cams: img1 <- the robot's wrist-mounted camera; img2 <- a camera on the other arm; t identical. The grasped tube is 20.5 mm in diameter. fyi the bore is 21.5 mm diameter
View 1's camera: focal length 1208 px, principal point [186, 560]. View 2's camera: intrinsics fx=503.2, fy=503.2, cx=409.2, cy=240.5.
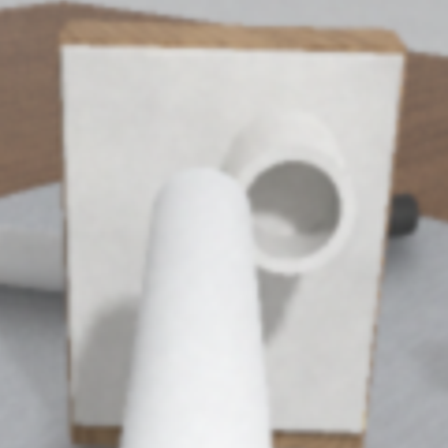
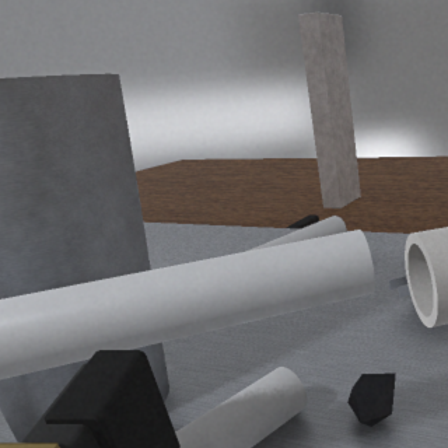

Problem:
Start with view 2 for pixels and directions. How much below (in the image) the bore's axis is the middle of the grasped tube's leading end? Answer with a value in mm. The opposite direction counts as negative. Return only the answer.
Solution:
-8.6
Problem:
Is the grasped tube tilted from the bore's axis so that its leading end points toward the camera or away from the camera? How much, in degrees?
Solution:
0 deg
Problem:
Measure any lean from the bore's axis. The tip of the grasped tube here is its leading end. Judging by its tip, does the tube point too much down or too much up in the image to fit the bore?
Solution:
up
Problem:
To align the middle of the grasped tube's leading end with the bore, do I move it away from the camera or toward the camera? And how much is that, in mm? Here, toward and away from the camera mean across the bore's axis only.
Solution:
Toward, 17.4 mm
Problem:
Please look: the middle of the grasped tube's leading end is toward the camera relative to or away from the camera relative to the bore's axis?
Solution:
Away
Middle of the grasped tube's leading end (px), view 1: [201, 218]
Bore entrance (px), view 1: [291, 211]
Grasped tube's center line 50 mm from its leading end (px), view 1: [199, 310]
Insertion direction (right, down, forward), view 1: [0.02, -0.53, 0.85]
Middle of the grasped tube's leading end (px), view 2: [365, 261]
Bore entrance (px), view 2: [420, 280]
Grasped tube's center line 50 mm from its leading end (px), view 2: [198, 297]
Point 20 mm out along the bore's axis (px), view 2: [352, 294]
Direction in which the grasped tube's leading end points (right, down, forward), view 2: [0.94, -0.19, 0.27]
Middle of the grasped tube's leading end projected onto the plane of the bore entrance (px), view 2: [399, 255]
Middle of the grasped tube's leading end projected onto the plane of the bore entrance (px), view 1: [201, 203]
